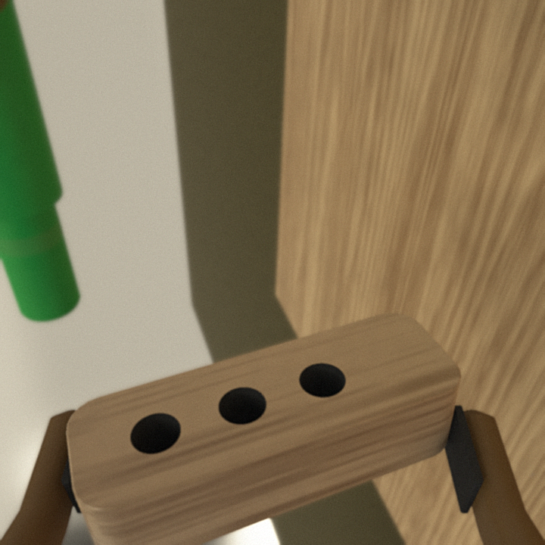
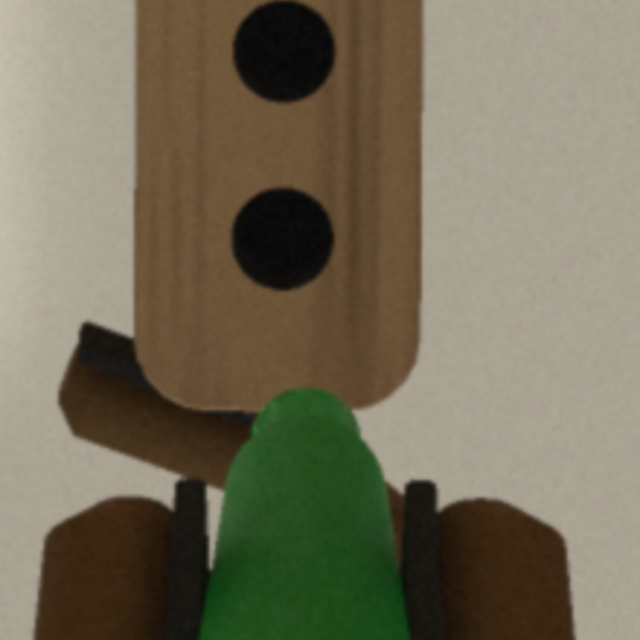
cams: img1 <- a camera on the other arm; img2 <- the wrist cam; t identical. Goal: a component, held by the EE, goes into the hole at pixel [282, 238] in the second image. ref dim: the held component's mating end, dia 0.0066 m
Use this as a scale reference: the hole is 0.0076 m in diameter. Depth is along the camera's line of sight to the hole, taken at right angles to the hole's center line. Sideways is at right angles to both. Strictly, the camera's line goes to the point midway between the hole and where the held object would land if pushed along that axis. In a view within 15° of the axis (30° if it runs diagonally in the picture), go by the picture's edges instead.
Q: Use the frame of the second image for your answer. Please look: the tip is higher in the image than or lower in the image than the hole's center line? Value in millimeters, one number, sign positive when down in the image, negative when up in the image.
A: 8
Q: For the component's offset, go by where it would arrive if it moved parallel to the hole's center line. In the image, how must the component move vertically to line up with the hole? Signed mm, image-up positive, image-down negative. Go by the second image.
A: +8 mm
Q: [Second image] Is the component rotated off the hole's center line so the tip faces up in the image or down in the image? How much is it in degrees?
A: Down, 1 deg
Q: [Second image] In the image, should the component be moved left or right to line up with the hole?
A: Left
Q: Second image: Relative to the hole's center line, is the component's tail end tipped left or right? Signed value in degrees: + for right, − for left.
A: 1
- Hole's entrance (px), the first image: (155, 432)
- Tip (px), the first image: (51, 303)
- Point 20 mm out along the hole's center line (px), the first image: (131, 333)
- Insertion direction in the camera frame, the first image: [0.04, 0.81, 0.59]
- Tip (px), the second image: (306, 441)
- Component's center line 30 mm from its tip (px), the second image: (305, 585)
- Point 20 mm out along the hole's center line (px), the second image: (274, 285)
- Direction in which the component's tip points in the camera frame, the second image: [0.00, 0.02, 1.00]
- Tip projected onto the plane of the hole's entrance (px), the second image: (311, 345)
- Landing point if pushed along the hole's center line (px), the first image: (105, 461)
